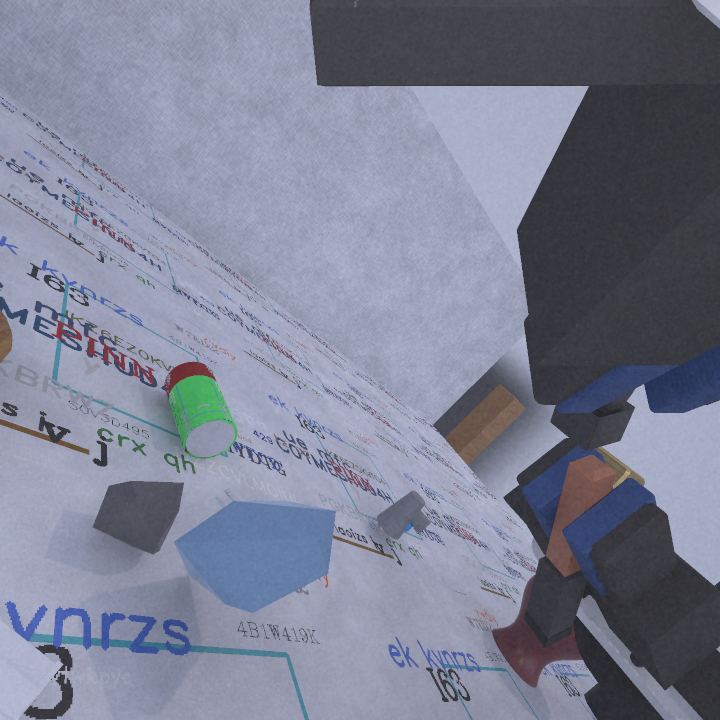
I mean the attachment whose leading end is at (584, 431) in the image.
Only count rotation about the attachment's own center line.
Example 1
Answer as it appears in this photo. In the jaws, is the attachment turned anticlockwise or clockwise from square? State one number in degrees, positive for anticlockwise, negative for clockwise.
23
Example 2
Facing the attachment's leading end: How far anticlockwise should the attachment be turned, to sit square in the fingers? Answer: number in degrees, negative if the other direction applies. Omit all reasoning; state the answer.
23
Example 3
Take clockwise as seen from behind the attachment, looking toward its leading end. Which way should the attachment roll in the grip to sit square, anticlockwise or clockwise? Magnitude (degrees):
Clockwise, 23°
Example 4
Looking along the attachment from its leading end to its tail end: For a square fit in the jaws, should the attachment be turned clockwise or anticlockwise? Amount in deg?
Anticlockwise, 23°
